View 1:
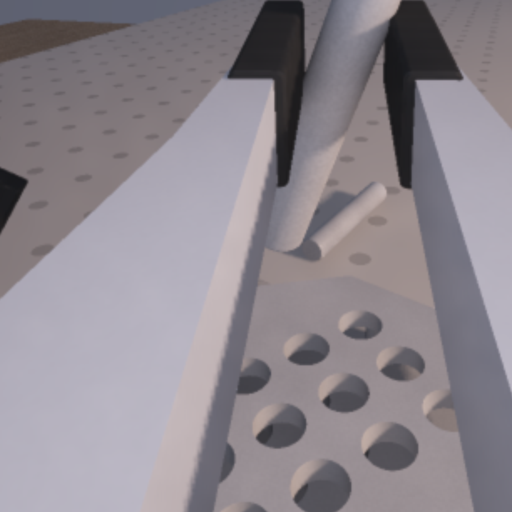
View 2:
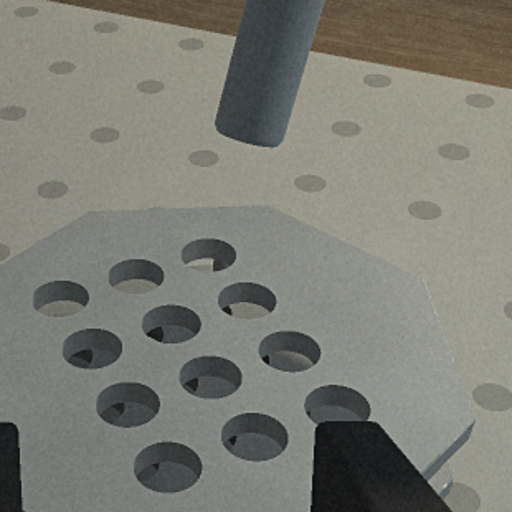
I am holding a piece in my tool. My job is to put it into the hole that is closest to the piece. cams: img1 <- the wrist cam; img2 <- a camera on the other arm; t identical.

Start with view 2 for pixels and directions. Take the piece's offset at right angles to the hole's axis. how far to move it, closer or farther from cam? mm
closer, 0.9 mm

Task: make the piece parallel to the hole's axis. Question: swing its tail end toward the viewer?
yes

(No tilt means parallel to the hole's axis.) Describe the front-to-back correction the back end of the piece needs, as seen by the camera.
Leaning toward the camera

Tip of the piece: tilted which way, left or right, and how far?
12° to the left

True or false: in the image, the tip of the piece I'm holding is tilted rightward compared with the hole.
False
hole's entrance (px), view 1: (279, 424)
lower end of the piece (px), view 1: (276, 233)
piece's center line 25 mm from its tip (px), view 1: (309, 146)
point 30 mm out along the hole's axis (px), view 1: (276, 322)
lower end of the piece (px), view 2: (247, 137)
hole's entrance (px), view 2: (210, 377)
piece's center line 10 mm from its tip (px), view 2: (263, 76)
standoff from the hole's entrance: 56.1 mm
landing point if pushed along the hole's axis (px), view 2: (228, 375)
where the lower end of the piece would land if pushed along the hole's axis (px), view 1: (282, 437)

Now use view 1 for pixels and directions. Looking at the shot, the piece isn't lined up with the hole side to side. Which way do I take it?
Left

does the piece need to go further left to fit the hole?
yes
